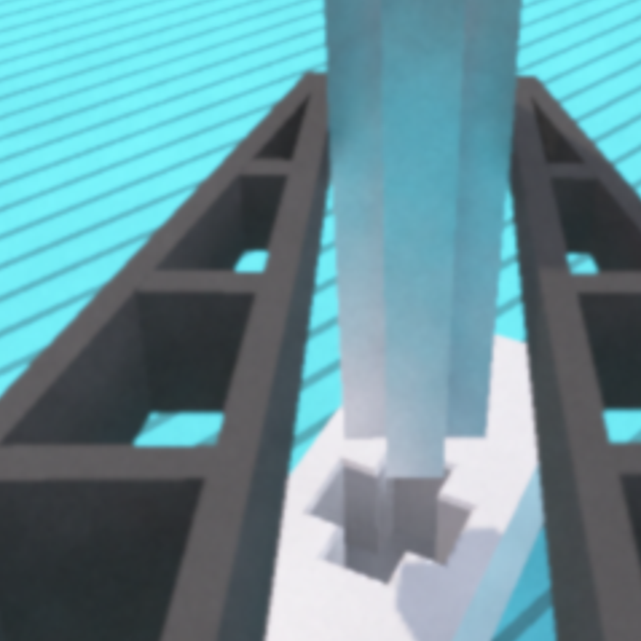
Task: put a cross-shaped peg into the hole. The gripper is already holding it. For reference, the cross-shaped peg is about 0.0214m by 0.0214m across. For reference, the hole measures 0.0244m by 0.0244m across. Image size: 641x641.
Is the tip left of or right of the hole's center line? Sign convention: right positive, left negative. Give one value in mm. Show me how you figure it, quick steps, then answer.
Tip at [416, 414], hole at [390, 509]
Gap along the axis ≈ 22.5 mm
Pushed straight in, it lands at [416, 516]
Its miss has a component of 25.4 px right
Scale that way ≈ 6.13 px/mm
Offset = 25.4 / 6.13 = 4.1 mm
=> 4.1

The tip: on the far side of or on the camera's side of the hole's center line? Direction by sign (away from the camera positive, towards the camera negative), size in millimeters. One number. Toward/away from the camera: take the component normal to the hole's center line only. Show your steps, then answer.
Tip at [416, 414], hole at [390, 509]
Gap along the axis ≈ 22.5 mm
Pushed straight in, it lands at [416, 516]
Its miss has a component of 8.3 px towards the camera
Scale that way ≈ 5.04 px/mm
Offset = 8.3 / 5.04 = 1.6 mm
=> -1.6

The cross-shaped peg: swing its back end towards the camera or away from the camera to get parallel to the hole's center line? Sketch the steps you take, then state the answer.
If it were straight, the cross-shaped peg would be seen about 45° from end-on
It's seen about 36° from end-on
Its back end leans 45 - 36 = 9° towards the camera, so its tip points away from the camera
=> away

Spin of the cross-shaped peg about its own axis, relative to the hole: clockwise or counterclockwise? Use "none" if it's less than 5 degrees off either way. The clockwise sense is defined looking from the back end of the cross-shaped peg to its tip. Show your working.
Across its tip, its midline runs from [345, 415] to [485, 414]
Matched to the hole, that would run from [354, 390] to [479, 440]
So it's rolled about 25° counterclockwise
=> counterclockwise
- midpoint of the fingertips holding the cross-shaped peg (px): [421, 91]
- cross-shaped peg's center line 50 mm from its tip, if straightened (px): [415, 135]
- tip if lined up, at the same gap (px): [389, 408]
